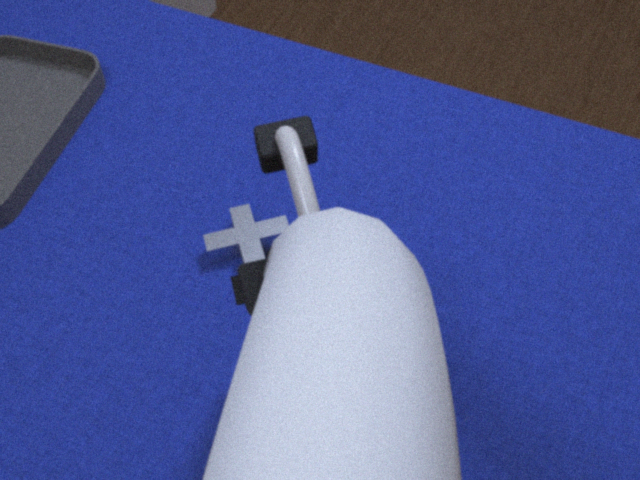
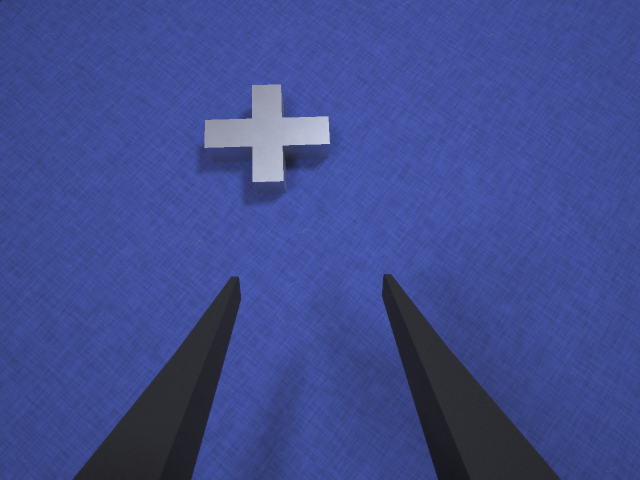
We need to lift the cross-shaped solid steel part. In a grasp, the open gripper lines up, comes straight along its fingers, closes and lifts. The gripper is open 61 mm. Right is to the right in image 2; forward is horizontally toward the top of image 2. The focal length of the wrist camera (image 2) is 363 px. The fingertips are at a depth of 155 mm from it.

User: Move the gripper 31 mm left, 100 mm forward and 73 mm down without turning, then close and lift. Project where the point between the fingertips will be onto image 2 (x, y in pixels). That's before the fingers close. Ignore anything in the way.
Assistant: (266, 143)

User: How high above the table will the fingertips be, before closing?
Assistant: 27 mm

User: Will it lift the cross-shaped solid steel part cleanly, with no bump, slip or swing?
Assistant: No

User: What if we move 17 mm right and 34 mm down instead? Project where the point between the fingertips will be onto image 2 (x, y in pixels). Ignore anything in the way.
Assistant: (343, 288)

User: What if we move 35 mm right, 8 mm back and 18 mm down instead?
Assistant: (385, 306)
